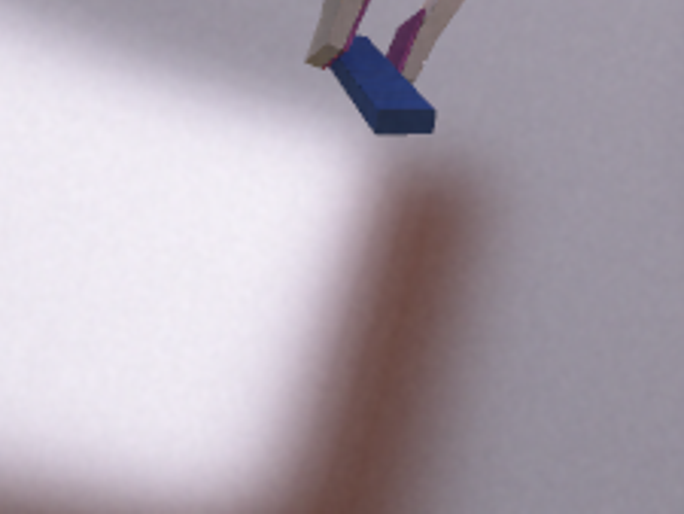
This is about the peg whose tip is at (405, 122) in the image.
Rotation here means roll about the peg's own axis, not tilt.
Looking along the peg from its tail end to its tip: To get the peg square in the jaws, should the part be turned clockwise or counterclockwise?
counterclockwise
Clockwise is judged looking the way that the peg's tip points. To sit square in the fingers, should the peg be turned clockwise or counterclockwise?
counterclockwise
